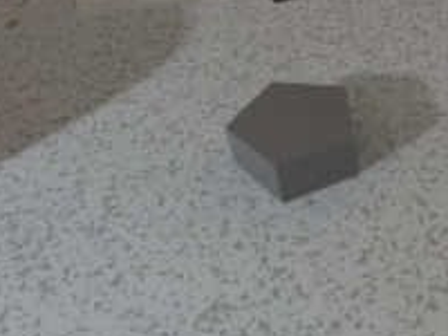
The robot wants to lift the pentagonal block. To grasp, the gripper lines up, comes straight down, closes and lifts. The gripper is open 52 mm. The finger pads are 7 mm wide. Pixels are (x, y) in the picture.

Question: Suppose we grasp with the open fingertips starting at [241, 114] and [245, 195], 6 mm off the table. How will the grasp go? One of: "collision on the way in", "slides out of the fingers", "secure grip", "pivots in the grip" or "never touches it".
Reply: slides out of the fingers
